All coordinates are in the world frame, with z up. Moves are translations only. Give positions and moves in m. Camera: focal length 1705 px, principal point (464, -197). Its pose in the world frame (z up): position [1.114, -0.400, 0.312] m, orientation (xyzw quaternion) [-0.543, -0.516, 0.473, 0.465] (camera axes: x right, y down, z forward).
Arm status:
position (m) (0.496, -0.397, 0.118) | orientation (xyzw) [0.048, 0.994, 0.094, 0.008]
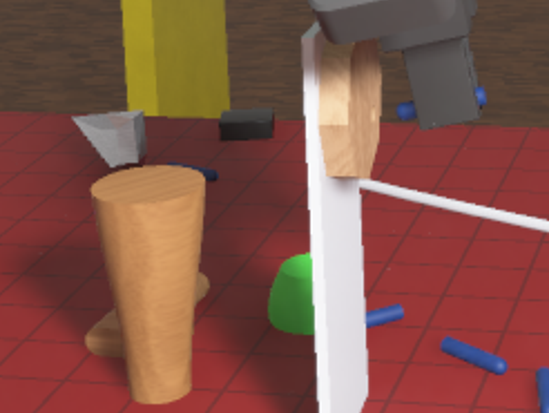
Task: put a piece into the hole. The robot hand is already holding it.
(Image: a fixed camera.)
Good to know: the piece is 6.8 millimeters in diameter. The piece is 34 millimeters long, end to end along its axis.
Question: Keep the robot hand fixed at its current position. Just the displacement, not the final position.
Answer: (0.000, 0.000, 0.000)
